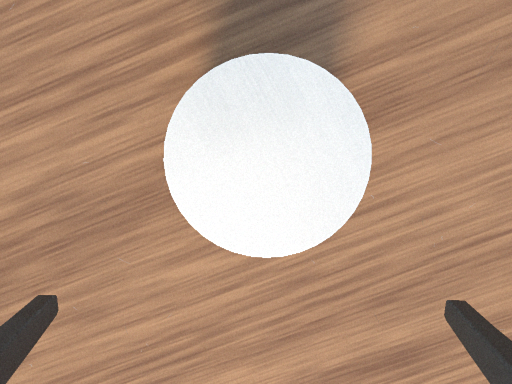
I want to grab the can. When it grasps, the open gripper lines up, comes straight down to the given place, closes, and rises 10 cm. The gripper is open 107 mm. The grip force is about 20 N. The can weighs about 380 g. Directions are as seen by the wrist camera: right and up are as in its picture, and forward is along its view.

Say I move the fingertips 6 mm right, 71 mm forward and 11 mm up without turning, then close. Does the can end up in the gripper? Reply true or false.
false
